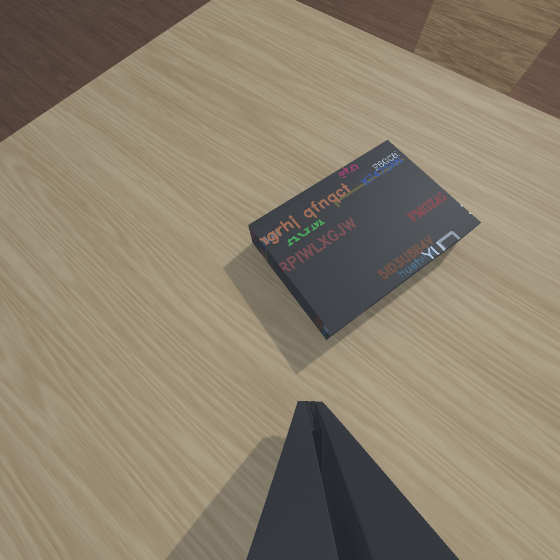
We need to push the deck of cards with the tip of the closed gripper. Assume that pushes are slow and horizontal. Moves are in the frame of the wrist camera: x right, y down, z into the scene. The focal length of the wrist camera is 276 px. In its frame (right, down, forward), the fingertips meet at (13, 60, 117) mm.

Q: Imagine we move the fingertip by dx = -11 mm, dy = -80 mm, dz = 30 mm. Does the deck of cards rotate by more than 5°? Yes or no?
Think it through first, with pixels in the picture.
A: The push goes from (309, 420) to (282, 241).
In the picture, it goes mostly up.
The center of mass is at (359, 233). Projected to the push's height, it's at (361, 228).
The push's line passes left of the center of mass.
Pushing up, left of the center of mass, turns it clockwise.
Answer: Yes

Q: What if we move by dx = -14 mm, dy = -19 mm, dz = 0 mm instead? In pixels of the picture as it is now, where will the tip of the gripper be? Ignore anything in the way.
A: (277, 375)

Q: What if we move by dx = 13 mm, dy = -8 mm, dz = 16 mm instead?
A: (332, 387)

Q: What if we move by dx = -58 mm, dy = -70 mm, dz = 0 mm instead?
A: (174, 254)
